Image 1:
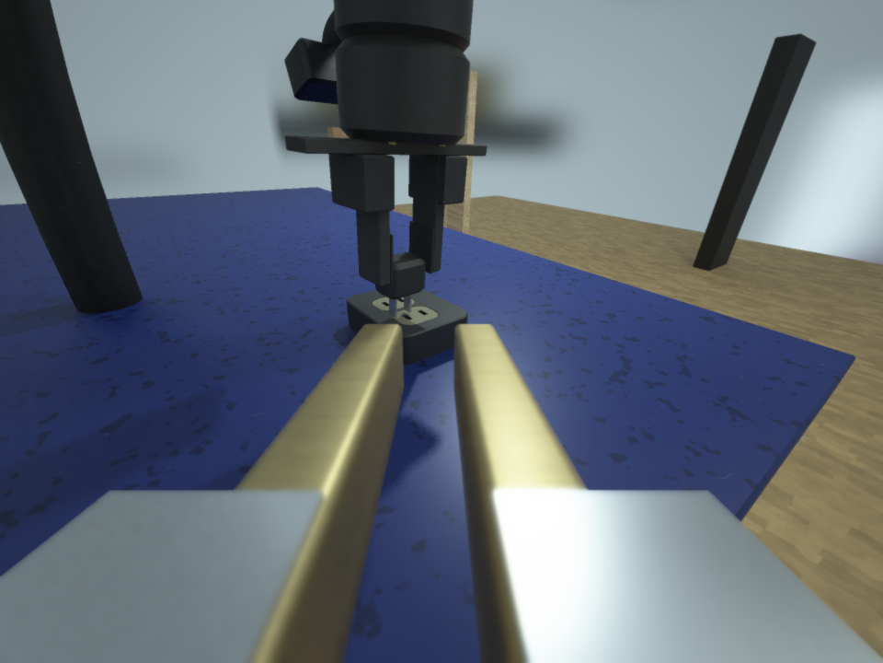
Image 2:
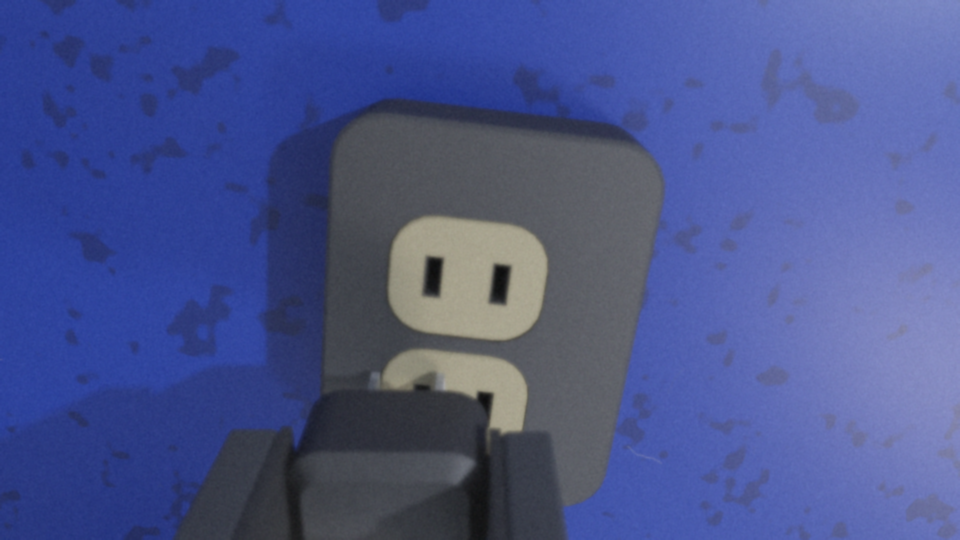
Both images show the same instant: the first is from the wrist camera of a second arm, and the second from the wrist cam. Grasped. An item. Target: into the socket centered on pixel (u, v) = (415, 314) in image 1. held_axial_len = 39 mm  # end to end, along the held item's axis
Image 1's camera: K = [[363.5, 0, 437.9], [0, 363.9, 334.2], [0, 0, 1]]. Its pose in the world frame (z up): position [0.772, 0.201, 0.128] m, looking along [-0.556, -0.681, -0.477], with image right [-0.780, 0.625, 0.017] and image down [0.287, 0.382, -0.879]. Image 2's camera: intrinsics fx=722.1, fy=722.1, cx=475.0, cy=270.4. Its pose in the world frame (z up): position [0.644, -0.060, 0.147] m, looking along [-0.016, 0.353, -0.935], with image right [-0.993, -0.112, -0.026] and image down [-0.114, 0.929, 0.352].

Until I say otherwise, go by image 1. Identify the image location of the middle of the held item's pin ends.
(400, 313)
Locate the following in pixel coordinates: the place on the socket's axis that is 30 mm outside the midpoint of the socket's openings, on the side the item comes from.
(414, 272)
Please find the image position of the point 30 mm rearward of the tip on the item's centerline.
(400, 271)
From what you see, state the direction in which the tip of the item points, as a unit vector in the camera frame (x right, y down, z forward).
[-0.06, 0.87, 0.48]
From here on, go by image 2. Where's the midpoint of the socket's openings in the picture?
(451, 406)
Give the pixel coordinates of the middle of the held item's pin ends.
(408, 385)
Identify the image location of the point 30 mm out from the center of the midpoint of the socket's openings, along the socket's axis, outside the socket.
(441, 503)
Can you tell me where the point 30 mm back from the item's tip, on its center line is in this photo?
(392, 486)
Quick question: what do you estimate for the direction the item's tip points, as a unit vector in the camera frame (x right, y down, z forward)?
[0.00, -0.39, 0.92]
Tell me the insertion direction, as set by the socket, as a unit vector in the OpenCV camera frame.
[0.03, -0.35, 0.94]
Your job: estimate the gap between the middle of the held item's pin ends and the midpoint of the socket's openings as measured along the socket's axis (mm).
2 mm
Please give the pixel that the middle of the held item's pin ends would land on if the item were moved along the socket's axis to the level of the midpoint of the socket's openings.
(409, 381)
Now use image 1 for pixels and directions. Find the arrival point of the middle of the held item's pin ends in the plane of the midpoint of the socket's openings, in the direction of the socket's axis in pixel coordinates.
(400, 315)
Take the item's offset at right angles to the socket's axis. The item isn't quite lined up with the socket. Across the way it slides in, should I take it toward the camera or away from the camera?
away
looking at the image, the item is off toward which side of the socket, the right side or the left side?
the left side
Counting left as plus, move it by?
-10 mm
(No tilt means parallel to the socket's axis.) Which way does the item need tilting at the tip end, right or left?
Right
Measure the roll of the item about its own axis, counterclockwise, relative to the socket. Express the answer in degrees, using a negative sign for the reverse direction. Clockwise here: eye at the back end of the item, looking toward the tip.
6
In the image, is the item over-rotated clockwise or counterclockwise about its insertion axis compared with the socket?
counterclockwise
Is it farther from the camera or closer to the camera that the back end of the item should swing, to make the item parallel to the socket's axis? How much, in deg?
Farther, 1°
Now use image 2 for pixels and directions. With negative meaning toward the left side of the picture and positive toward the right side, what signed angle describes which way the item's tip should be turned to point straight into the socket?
+2°
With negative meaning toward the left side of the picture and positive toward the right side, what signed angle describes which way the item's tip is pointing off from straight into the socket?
-2°
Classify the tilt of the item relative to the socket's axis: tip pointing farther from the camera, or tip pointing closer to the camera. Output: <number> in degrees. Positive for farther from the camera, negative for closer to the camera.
-2
